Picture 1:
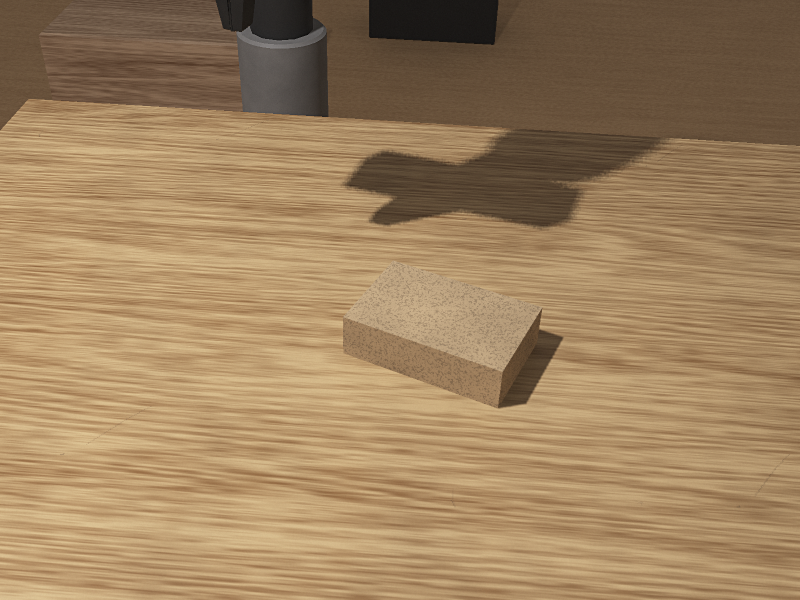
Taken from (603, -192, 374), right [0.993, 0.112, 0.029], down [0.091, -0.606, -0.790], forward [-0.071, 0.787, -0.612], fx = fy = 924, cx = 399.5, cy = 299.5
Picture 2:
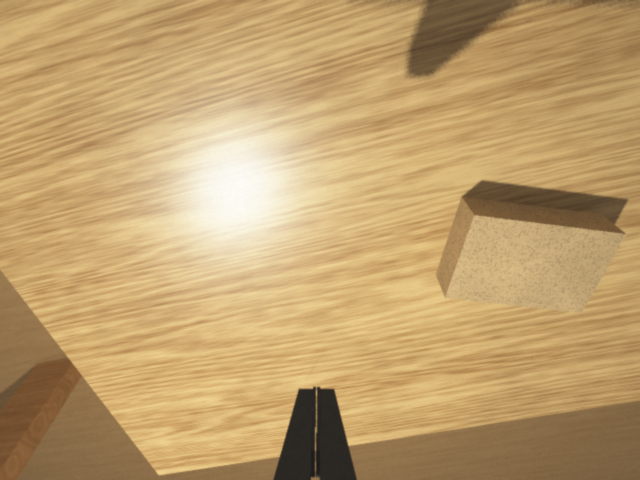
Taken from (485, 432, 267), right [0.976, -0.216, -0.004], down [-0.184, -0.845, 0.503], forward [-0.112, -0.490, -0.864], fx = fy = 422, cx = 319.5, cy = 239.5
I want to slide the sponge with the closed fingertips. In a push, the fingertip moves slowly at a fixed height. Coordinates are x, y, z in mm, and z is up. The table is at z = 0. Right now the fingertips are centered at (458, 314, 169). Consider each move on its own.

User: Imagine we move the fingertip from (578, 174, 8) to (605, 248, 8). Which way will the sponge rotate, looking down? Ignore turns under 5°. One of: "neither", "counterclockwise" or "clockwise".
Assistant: counterclockwise

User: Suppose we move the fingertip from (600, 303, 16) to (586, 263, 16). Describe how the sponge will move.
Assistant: It slides, and turns counterclockwise by about 10° (seen from above).

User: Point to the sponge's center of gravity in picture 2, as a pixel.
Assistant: (522, 256)

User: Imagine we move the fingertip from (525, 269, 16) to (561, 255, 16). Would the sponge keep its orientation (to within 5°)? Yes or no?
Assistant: Yes

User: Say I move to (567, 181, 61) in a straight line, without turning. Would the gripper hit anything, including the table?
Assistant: No.

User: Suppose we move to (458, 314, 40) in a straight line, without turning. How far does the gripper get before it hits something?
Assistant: All the way

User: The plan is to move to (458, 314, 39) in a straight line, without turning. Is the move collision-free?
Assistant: Yes
